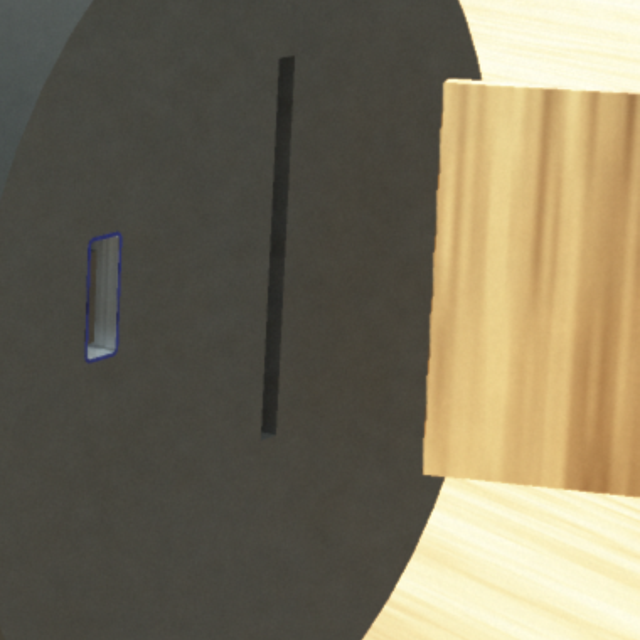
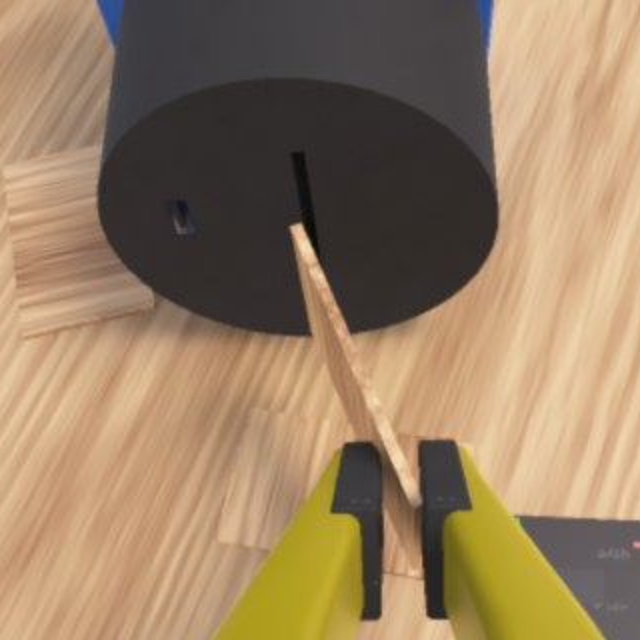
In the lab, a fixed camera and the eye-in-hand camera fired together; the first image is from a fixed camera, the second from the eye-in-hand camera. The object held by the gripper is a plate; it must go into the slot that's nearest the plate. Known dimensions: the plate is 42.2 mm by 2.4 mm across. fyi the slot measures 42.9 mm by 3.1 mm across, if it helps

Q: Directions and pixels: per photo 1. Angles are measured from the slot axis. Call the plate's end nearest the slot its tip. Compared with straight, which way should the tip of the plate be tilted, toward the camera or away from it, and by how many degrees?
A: Away from the camera, 20°
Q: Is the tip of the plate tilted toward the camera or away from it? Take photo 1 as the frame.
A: toward
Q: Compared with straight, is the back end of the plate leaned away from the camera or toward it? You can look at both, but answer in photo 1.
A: Away from the camera
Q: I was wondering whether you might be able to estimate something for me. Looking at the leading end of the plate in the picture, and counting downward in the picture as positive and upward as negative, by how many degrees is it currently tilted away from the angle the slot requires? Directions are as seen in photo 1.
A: +6°
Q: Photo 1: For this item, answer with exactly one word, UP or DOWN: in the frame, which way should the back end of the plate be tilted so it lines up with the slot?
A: DOWN
